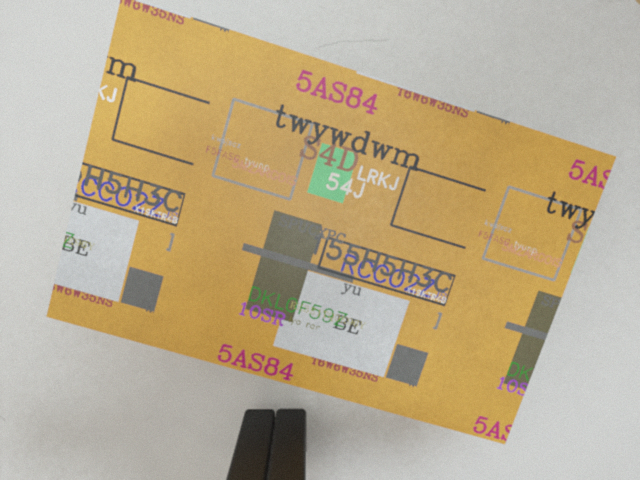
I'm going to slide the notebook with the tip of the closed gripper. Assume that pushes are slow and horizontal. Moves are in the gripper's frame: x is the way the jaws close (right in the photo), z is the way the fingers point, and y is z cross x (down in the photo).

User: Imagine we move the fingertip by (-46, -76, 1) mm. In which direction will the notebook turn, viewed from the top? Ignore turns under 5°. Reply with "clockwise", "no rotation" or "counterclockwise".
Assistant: clockwise

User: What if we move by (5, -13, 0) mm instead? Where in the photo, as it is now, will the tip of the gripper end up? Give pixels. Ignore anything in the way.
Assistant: (291, 401)
